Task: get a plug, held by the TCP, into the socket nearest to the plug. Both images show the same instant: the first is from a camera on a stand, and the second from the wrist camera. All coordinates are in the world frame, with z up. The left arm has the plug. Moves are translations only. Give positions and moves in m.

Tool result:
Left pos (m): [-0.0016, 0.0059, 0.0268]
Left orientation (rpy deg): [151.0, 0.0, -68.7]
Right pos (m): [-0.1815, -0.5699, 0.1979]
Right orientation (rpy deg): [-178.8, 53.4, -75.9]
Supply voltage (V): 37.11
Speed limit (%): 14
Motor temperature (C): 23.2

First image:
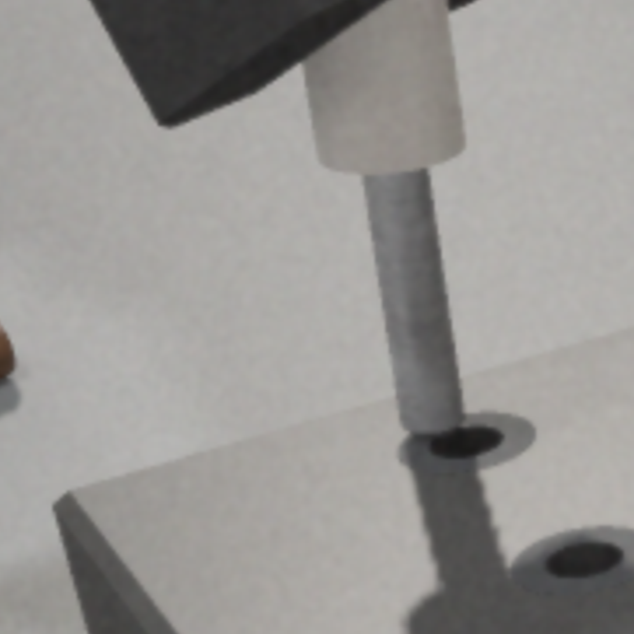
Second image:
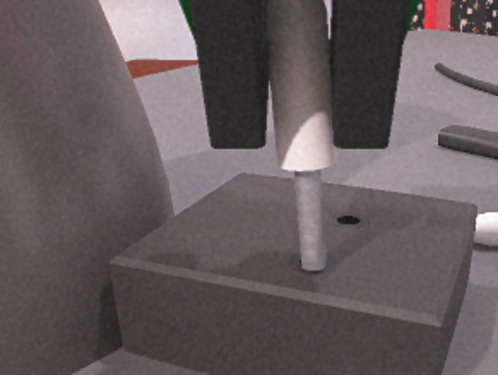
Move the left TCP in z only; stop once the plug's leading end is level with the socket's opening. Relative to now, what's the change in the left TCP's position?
[0.0000, 0.0000, -0.0003]

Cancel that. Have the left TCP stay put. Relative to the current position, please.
[0.0000, 0.0000, 0.0000]
